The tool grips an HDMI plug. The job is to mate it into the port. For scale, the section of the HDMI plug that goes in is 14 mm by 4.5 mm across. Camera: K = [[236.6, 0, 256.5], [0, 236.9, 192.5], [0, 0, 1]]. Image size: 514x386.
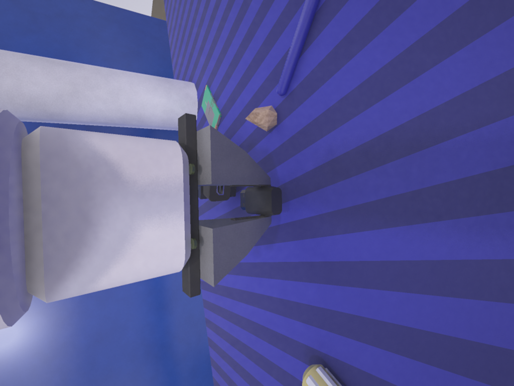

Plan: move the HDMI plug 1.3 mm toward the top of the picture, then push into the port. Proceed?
Not yet. That move goes the wrong way. Tilt the HDMI plug's back end 10.0° to the left and 14.9° toward the bottom of the picture, pivoting on its tip. Roll it 3.4° anticlockwise, as seen from its back end. Move the HDMI plug 1.3 mm toward the bottom of the picture. Then push it straight in.
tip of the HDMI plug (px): (242, 199)
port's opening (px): (220, 186)
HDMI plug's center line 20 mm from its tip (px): (260, 200)
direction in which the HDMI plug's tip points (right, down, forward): [-0.62, 0.00, 0.78]
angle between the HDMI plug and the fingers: 90.0°
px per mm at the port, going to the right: 1.1
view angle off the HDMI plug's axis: 35.1°
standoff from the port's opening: 42.2 mm
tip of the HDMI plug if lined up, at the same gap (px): (242, 201)
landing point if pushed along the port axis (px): (220, 184)
